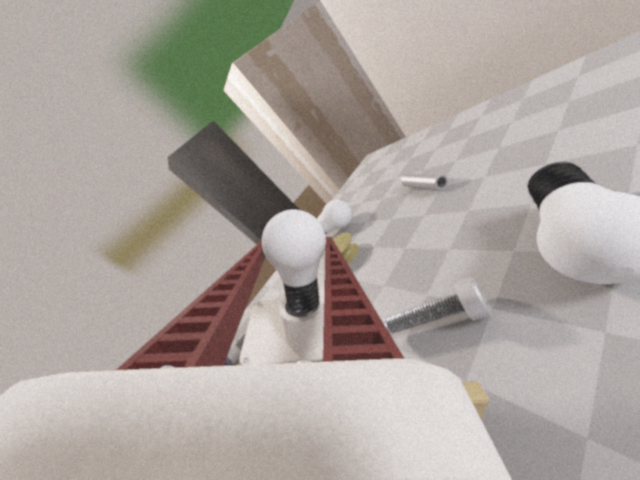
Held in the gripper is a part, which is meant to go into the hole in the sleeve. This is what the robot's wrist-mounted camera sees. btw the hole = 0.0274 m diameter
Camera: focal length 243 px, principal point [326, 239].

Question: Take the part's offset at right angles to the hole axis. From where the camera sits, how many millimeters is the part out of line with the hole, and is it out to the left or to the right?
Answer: 1.2 mm, to the right
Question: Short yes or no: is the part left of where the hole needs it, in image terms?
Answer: No
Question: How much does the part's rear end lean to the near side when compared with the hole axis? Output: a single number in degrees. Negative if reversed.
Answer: +1
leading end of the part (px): [303, 302]
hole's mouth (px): [302, 304]
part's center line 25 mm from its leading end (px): [299, 276]
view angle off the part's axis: 49 deg
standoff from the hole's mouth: 2.3 mm
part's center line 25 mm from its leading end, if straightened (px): [300, 275]
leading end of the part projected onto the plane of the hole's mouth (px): [304, 305]
